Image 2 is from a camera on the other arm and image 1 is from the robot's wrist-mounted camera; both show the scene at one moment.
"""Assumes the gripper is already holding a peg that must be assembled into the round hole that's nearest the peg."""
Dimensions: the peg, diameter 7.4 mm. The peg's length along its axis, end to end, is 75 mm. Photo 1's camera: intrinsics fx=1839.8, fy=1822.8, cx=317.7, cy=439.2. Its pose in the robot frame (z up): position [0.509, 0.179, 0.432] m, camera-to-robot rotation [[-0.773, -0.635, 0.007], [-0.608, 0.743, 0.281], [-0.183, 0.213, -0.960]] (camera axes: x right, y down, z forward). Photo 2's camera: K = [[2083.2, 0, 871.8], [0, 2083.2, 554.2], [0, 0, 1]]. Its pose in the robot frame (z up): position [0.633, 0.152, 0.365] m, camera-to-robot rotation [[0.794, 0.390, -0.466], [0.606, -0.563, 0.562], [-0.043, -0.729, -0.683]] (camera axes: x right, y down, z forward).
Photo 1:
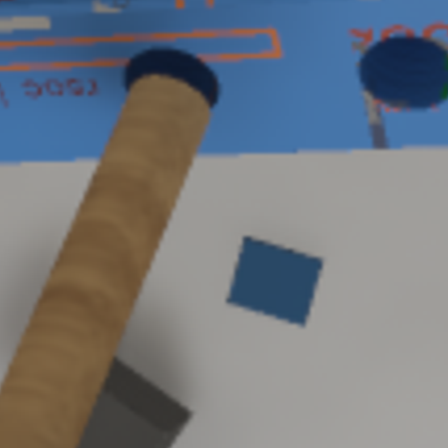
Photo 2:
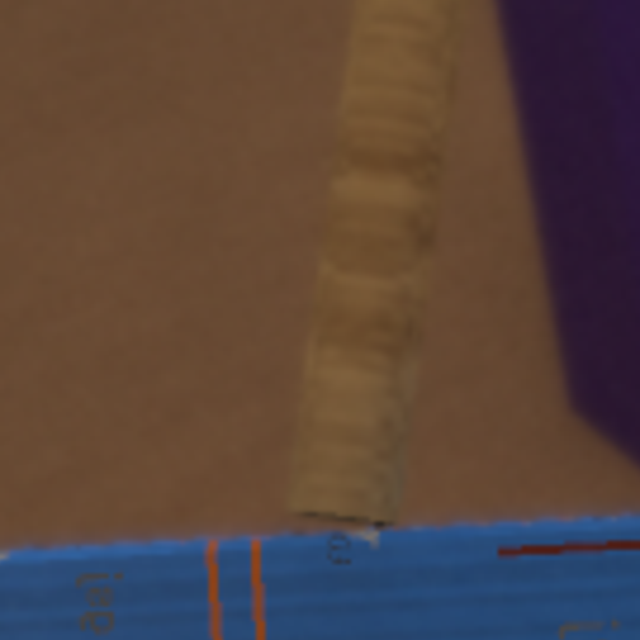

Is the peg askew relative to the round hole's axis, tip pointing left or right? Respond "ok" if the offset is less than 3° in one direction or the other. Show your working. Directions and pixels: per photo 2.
Tip at (341, 518)
30 mm back along its center line: (401, 80)
If it were straight, that would be at (313, 68)
The difference has a component of 87.3 px right
At about 15.32 px/mm, that's 87.3 / 15.32 = 5.7 mm
Its back end leans asin(5.7 / 30) = 11° that way, so its tip points left
Answer: Left
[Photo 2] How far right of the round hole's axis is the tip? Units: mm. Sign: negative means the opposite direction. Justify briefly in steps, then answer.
Tip at (341, 518), round hole at (333, 532)
Gap along the axis ≈ 0.9 mm
Pushed straight in, it lands at (342, 531)
Its miss has a component of 9.6 px right
Scale that way ≈ 15.51 px/mm
Offset = 9.6 / 15.51 = 0.6 mm
Answer: 0.6
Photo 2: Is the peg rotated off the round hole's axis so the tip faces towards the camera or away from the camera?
Towards
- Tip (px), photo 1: (170, 104)
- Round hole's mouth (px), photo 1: (171, 84)
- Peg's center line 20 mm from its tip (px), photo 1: (94, 285)
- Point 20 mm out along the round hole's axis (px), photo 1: (129, 253)
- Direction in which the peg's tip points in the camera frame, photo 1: [0.28, -0.84, 0.46]
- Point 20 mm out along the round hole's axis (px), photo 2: (313, 229)
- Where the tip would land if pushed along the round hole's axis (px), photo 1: (172, 97)
